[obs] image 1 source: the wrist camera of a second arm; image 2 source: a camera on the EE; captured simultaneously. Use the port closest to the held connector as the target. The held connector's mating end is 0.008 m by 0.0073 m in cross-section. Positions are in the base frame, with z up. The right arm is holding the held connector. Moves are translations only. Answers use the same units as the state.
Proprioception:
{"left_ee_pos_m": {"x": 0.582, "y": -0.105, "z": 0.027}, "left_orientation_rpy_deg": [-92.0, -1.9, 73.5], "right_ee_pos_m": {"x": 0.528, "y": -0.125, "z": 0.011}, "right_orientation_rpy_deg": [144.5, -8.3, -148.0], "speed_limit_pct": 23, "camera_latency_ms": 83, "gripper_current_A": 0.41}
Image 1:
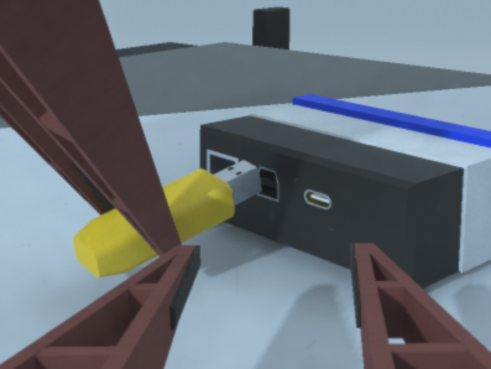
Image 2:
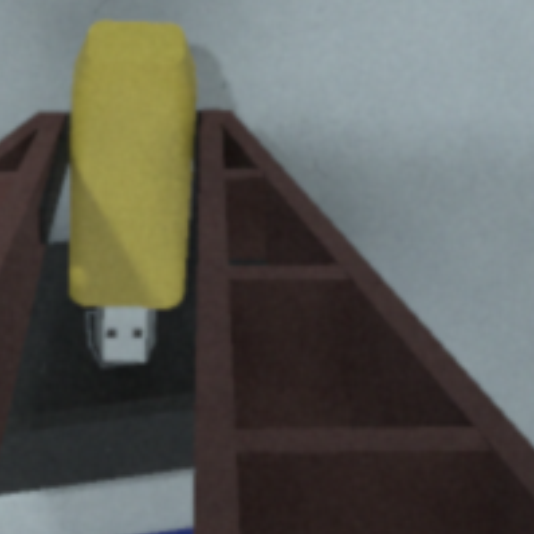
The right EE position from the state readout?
{"x": 0.528, "y": -0.125, "z": 0.011}

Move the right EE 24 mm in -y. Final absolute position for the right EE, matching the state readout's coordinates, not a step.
{"x": 0.528, "y": -0.149, "z": 0.011}
